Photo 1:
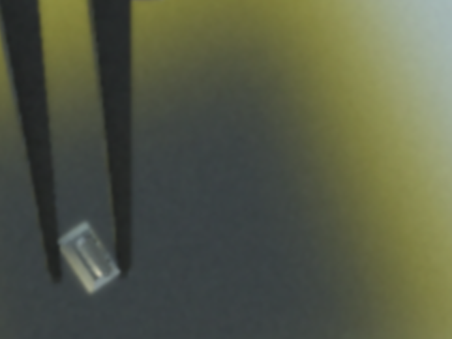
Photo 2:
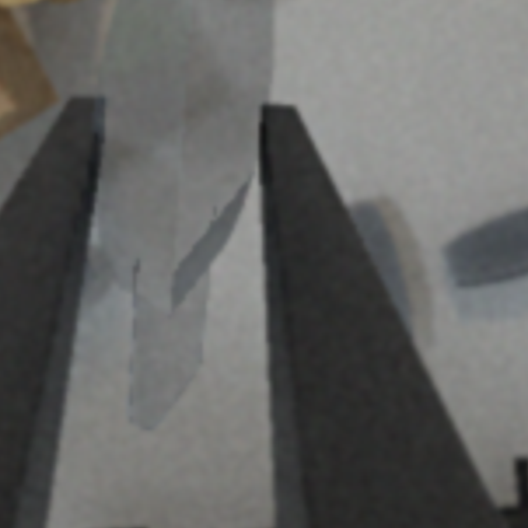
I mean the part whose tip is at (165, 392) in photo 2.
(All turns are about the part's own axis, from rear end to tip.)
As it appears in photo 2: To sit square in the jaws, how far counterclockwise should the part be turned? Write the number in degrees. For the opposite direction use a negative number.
31

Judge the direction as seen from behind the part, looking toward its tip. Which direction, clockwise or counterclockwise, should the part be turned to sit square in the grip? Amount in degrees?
31° counterclockwise
